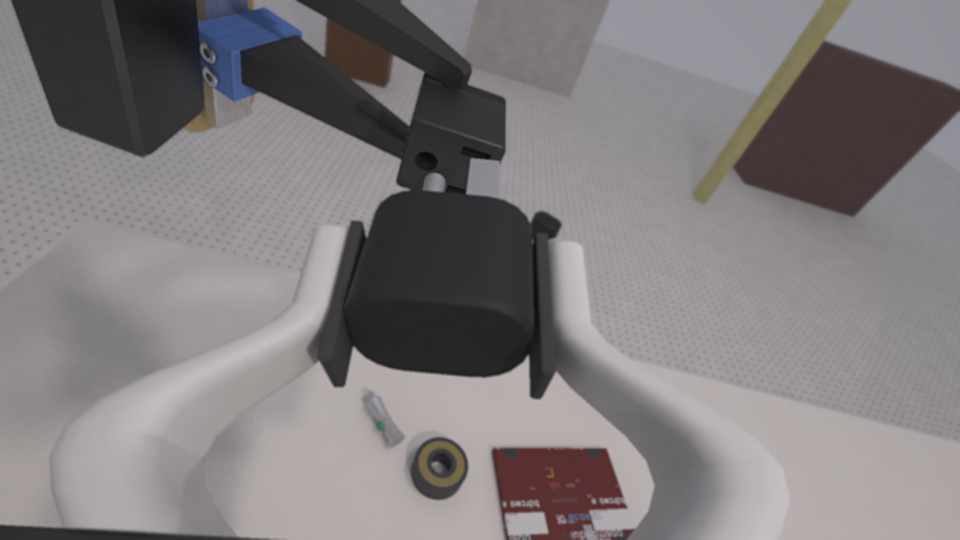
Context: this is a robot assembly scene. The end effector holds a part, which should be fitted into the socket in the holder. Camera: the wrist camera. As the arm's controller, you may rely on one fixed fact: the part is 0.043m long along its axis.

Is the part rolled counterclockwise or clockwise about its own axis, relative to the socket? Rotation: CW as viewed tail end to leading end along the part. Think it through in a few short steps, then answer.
Across its leading end, its midline runs from (425, 179) to (496, 185)
Matched to the socket, that would run from (426, 171) to (494, 193)
So it's rolled about 16° counterclockwise
=> Counterclockwise

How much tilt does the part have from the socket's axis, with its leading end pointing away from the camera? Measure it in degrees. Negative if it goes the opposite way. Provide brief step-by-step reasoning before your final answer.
Leading end at (460, 182)
30 mm back along its center line: (446, 282)
If it were straight, that would be at (450, 283)
The difference has a component of 0.5 px toward the camera
At about 3.35 px/mm, that's 0.5 / 3.35 = 0.1 mm
Its tail end leans asin(0.1 / 30) = 0° that way
=> 0

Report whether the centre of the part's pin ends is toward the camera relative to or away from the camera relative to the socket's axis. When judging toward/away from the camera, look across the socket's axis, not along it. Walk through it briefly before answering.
Leading end at (460, 182), socket at (448, 168)
Gap along the axis ≈ 11.5 mm
Pushed straight in, it lands at (463, 153)
Its miss has a component of 17.0 px toward the camera
Scale that way ≈ 3.32 px/mm
Offset = 17.0 / 3.32 = 5.1 mm
=> Toward

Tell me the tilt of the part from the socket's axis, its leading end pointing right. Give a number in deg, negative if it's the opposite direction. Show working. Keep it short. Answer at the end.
Leading end at (460, 182)
30 mm back along its center line: (446, 282)
If it were straight, that would be at (450, 283)
The difference has a component of 4.1 px left
At about 5.33 px/mm, that's 4.1 / 5.33 = 0.8 mm
Its tail end leans asin(0.8 / 30) = 2° that way, so its leading end points right
=> 2

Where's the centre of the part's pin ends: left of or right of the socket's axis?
Right

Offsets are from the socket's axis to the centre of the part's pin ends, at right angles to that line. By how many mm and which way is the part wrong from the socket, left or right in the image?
3.3 mm right

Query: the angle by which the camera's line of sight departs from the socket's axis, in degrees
37°

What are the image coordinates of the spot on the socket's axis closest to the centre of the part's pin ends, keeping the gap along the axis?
(444, 197)
